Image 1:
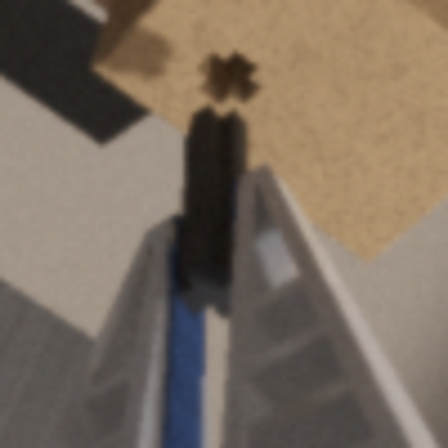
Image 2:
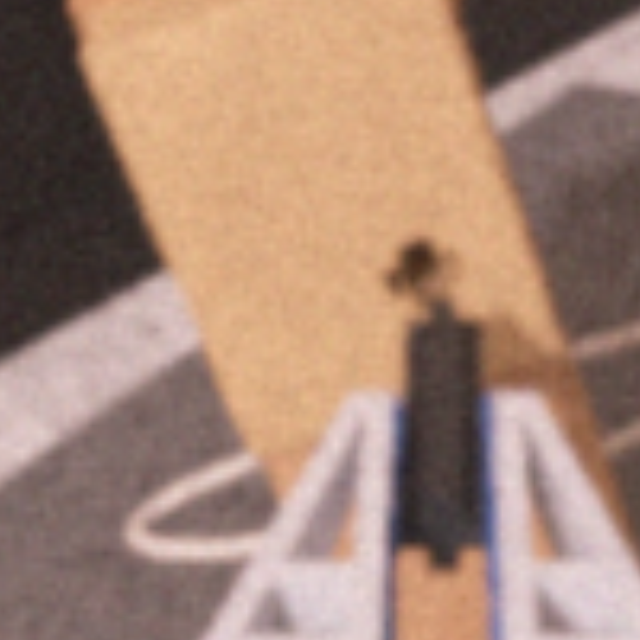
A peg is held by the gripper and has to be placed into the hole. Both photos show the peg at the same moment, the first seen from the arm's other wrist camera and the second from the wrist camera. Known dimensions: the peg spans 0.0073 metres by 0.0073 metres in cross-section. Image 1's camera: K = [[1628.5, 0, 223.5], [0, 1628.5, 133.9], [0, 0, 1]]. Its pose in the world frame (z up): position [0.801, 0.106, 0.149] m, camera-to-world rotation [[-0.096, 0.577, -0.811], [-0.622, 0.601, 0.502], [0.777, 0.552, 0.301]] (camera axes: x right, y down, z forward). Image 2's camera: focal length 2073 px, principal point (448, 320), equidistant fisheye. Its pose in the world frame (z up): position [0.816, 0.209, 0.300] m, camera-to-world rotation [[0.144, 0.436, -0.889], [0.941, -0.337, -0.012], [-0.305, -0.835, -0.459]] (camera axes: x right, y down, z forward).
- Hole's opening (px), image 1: (227, 78)
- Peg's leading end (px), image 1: (216, 131)
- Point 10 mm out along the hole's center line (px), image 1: (219, 123)
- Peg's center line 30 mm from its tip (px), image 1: (215, 267)
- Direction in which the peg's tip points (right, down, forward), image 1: [0.00, -0.48, 0.88]
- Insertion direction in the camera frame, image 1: [0.10, -0.58, 0.81]
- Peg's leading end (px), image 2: (443, 331)
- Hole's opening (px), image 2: (425, 276)
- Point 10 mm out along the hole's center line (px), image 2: (439, 319)
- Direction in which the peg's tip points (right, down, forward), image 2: [0.00, -0.48, 0.88]
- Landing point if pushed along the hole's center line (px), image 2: (426, 279)
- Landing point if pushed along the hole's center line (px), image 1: (225, 77)
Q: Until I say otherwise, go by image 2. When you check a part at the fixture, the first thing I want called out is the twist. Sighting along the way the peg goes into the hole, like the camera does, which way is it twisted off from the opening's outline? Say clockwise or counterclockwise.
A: clockwise
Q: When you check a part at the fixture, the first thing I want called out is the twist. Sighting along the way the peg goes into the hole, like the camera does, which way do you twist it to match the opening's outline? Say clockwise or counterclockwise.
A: counterclockwise
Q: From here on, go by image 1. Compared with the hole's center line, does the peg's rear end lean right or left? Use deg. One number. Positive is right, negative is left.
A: 4
